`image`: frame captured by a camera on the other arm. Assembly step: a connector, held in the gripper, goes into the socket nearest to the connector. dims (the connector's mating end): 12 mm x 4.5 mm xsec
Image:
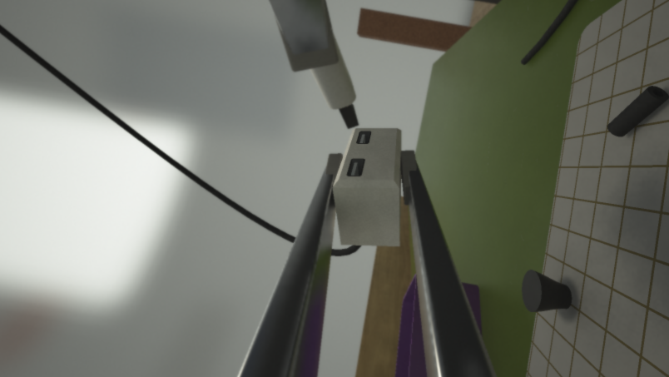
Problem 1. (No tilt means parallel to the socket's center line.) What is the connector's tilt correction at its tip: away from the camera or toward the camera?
The tip needs 19° toward the camera.
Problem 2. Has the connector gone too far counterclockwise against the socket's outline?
Yes
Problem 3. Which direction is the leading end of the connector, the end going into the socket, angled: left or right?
right
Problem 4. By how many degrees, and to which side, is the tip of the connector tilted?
14° to the right
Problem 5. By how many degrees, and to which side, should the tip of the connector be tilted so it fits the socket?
14° to the left
